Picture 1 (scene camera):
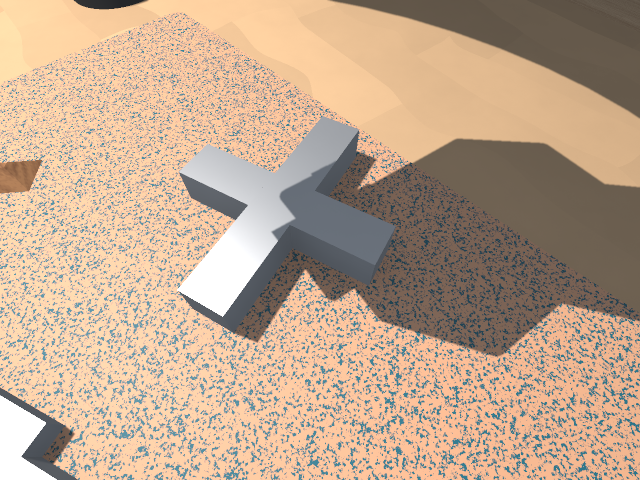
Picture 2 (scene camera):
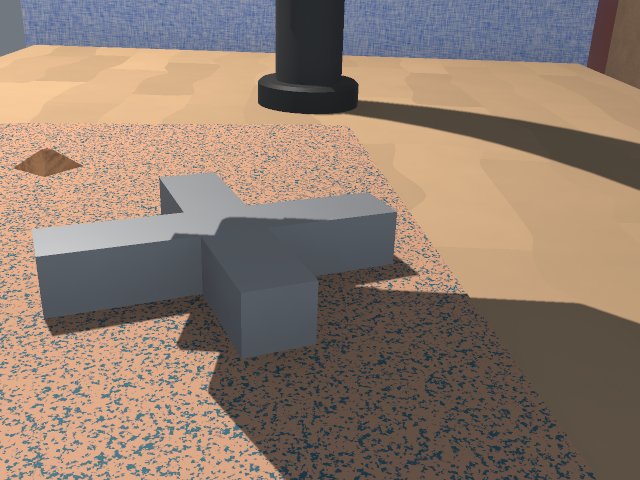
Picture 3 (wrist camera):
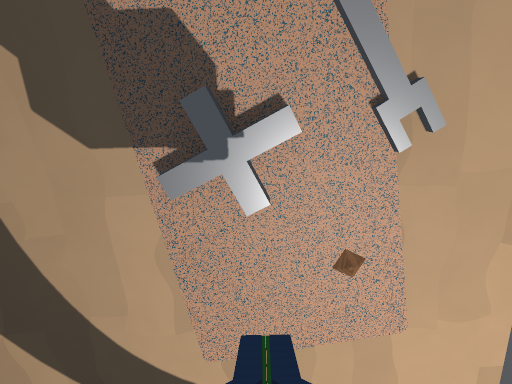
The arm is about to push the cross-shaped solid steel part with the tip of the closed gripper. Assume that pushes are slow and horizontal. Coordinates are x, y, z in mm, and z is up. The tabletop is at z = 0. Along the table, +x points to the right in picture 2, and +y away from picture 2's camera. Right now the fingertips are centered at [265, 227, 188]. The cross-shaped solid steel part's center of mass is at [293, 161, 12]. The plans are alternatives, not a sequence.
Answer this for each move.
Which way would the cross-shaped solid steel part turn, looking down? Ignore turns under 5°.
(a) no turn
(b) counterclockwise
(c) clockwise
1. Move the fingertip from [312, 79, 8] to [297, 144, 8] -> a
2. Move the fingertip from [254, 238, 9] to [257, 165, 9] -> b
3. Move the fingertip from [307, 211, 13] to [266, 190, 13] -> b
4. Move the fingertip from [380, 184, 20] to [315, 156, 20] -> c
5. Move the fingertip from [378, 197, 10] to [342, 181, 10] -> a
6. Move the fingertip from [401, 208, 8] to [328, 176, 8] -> a
